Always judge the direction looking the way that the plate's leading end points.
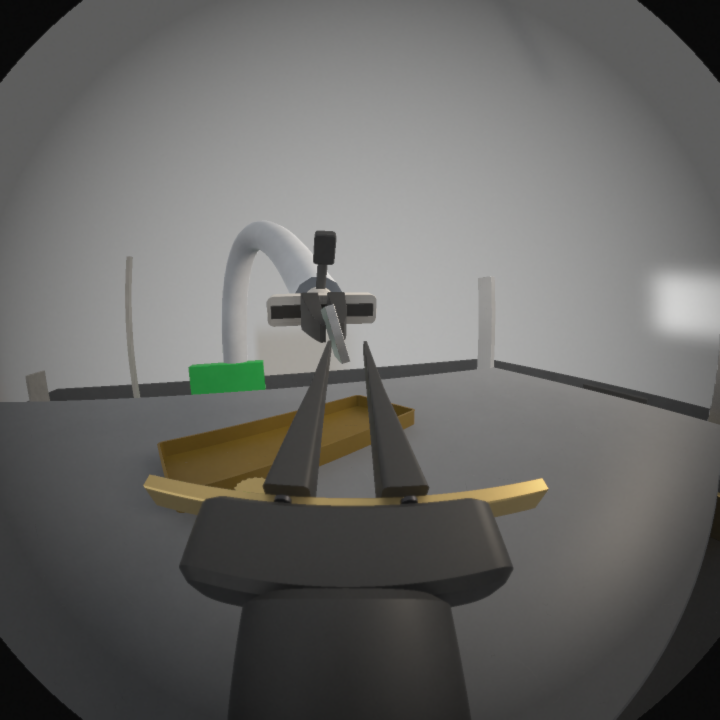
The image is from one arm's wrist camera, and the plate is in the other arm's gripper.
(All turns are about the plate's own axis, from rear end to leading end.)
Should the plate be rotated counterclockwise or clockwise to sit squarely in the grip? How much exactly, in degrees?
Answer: 15° counterclockwise
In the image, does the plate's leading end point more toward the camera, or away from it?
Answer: toward
